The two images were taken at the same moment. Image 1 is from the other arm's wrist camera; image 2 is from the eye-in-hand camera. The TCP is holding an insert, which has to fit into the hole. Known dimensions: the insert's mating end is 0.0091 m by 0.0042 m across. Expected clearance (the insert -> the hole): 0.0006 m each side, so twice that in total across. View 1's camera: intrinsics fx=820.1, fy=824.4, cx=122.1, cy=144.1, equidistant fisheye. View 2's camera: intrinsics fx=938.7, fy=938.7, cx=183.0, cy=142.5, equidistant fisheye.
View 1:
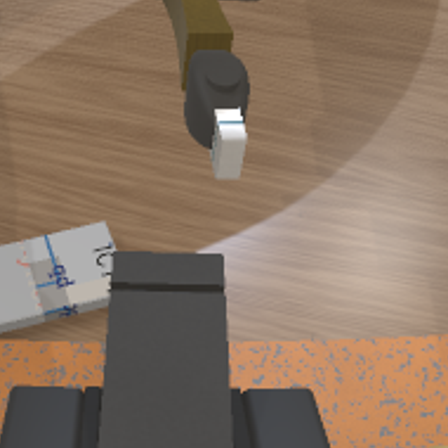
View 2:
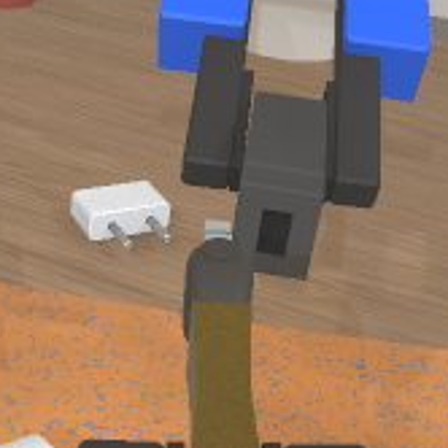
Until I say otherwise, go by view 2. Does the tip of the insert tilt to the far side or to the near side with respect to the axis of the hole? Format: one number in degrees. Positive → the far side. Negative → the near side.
4
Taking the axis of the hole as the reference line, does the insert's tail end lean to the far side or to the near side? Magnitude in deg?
near side, 4°
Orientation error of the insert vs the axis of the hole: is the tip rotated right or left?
left
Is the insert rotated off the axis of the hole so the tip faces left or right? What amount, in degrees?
left, 7°
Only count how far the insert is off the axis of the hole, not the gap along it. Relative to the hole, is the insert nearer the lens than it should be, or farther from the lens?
Nearer
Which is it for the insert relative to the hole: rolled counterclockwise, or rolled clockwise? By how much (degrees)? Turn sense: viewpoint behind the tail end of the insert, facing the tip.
counterclockwise, 2°
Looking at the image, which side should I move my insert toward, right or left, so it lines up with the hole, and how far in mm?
Right, 10.2 mm
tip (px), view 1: (231, 160)
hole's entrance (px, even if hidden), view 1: (165, 297)
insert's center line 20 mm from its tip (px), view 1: (212, 84)
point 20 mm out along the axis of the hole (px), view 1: (166, 210)
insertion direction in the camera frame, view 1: [-0.05, 0.62, -0.78]
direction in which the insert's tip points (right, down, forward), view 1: [0.07, 0.68, -0.73]
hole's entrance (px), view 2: (274, 233)
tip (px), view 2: (216, 242)
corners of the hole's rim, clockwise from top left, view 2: (263, 210), (292, 214), (283, 256), (256, 252)
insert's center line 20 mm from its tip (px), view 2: (217, 313)
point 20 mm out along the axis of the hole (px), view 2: (266, 299)
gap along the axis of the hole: 20.6 mm
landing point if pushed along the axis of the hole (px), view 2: (228, 177)
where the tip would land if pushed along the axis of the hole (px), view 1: (238, 249)
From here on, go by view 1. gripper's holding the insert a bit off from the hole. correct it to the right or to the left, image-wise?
to the left
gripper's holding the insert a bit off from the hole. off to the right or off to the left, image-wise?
to the right
